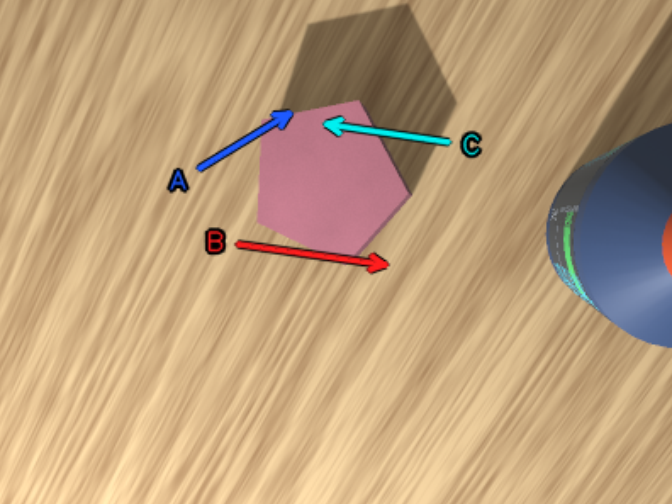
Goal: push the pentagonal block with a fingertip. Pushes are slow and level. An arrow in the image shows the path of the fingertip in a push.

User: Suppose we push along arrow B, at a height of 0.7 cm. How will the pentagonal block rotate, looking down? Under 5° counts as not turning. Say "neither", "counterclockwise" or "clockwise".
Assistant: counterclockwise
